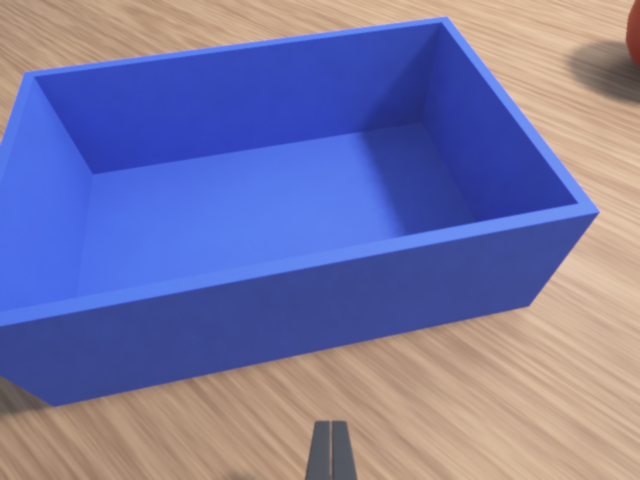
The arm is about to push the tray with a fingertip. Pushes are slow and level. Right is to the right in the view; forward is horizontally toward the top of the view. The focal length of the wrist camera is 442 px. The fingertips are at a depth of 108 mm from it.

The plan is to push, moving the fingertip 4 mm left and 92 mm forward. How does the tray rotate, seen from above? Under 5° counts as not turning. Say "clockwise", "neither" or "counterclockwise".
counterclockwise

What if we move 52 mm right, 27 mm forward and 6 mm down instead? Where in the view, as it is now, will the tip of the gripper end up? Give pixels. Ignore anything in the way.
[508, 333]

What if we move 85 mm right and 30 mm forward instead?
[630, 314]

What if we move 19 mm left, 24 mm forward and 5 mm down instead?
[263, 345]

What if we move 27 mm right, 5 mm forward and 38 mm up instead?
[479, 344]

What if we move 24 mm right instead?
[429, 428]

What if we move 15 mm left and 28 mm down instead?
[281, 453]
